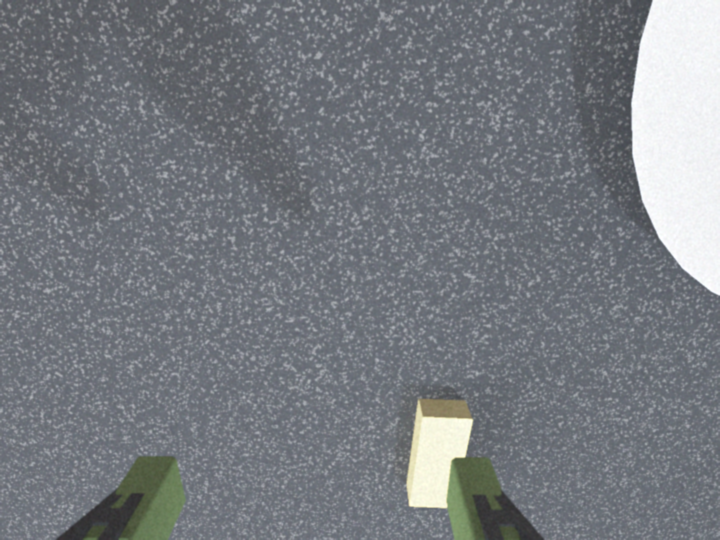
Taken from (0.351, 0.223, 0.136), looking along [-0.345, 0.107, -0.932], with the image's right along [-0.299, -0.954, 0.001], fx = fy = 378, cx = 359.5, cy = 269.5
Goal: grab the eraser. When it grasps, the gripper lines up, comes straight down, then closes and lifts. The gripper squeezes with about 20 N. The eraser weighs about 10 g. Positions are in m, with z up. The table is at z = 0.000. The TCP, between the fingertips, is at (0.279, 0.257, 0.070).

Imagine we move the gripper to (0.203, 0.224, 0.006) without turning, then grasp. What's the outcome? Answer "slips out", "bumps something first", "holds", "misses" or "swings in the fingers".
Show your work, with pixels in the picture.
Open fingertips: (384, 456) and (523, 457)
Their height above the table: 0.006 m
Way in: clear.
The fingers overlap it by 0.005 m from their tips.
Width at the pads: 0.021 m
Once gripped, the pads press on it head-on.
Weight: about 10 g
Center of mass: (436, 454), 0.001 m horizontally from the middle of where it's gripped
The pads can hold that.
Answer: holds
